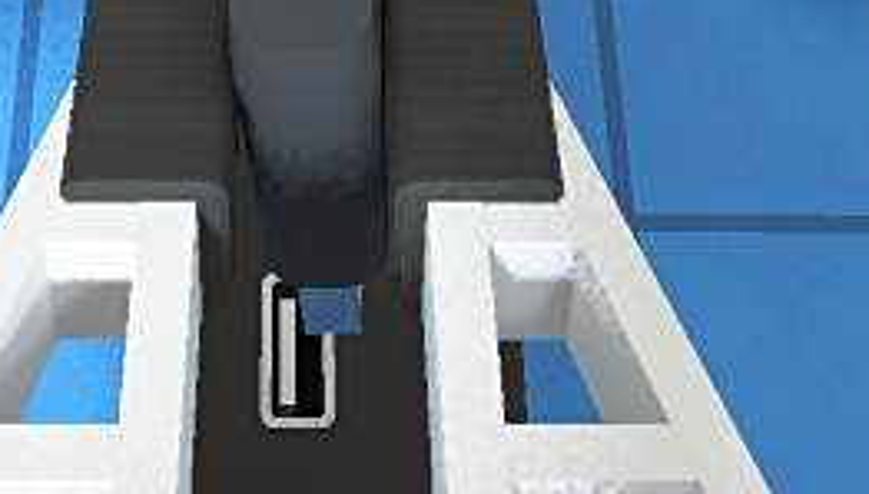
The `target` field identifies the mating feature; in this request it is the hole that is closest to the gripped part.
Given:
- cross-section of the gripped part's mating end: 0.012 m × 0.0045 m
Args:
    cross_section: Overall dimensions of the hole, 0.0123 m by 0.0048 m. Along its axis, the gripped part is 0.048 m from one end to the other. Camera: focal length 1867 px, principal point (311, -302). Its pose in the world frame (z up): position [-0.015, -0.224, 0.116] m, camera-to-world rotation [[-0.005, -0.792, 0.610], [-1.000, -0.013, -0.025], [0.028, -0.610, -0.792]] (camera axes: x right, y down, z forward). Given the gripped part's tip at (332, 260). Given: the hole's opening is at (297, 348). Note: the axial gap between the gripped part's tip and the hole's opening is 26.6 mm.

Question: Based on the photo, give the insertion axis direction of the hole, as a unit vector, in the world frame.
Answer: [0.00, 0.00, -1.00]
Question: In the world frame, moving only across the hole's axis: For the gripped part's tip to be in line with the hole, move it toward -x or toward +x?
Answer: +x
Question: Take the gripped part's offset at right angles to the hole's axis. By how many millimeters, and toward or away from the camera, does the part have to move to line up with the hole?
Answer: 2 mm away from the camera.
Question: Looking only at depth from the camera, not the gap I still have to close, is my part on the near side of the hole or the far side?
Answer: It's on the near side.
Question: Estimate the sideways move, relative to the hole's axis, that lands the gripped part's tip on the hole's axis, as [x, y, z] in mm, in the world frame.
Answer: [1.8, 2.2, 0.0]
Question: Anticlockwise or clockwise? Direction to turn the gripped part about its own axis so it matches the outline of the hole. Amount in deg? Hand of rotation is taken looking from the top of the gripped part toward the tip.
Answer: 0°
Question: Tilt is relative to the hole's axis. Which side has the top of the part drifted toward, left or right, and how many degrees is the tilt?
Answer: Left, 4°
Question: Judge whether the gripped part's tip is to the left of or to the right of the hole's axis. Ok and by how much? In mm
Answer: Right, 2 mm
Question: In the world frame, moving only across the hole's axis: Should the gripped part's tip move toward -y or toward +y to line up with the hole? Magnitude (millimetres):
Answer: +y, 2 mm
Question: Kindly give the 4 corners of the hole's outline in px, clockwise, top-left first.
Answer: (271, 282), (323, 282), (324, 417), (270, 417)
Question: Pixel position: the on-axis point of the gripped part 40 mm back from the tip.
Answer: (307, 16)
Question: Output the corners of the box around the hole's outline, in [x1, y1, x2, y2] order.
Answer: [270, 282, 324, 417]
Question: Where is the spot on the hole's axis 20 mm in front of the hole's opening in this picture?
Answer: (303, 268)
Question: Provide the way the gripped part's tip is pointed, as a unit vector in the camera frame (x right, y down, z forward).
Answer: [0.05, 0.62, 0.78]
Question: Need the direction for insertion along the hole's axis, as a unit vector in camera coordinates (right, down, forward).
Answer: [-0.03, 0.61, 0.79]
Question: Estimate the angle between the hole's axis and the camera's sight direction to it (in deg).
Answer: 18°
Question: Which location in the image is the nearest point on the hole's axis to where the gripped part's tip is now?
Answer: (305, 238)
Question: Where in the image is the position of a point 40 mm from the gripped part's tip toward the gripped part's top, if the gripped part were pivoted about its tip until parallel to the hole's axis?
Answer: (356, 23)
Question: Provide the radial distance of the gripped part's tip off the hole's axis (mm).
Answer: 3 mm
